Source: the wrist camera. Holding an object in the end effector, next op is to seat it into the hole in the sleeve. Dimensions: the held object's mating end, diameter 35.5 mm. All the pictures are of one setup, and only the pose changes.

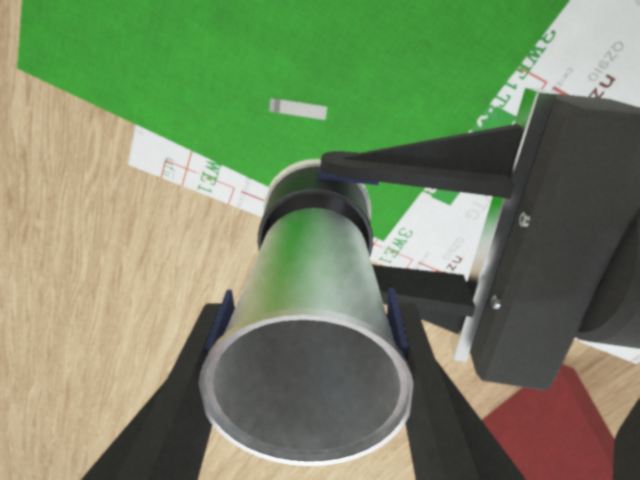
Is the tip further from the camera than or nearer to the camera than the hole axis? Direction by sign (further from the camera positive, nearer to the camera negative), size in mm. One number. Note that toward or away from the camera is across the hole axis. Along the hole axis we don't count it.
0
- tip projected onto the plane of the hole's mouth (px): (315, 244)

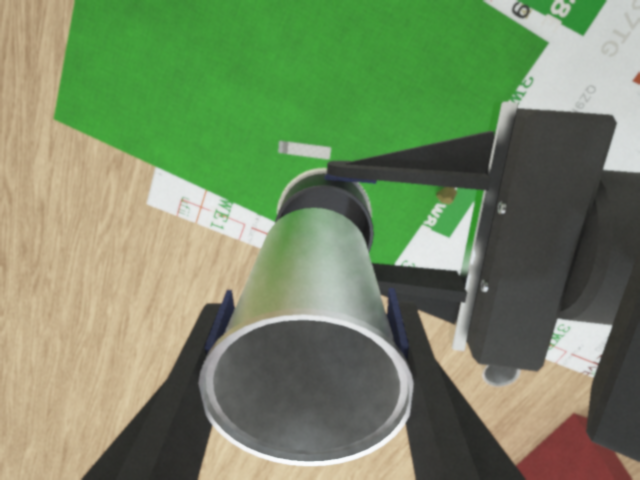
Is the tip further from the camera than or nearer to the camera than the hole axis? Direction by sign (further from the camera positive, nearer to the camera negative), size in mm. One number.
-3
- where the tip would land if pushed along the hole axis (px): (317, 226)

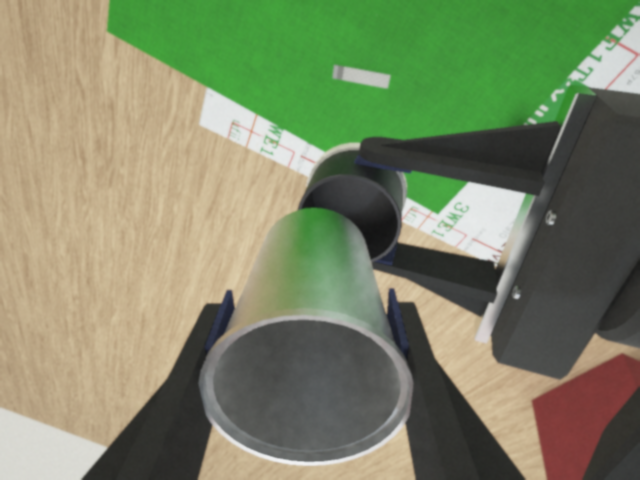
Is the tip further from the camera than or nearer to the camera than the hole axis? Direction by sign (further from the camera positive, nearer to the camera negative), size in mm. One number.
-1
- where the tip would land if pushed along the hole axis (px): (328, 216)

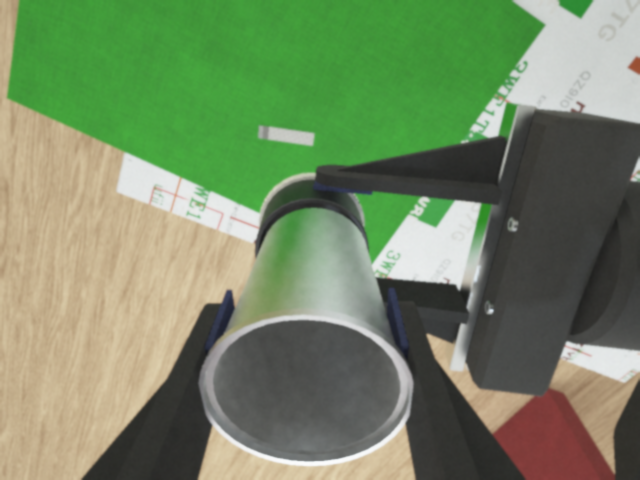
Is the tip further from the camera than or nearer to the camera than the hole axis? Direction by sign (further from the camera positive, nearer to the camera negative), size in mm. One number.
-3
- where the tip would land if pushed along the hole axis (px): (314, 244)

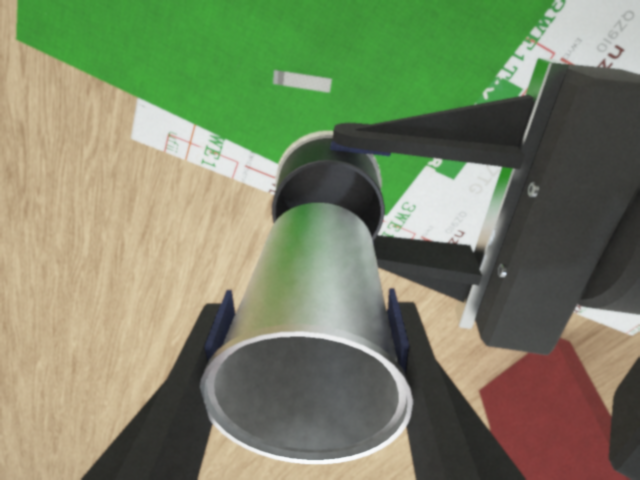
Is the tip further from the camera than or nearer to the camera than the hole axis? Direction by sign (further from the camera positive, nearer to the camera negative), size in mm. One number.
4
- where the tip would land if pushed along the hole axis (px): (320, 224)
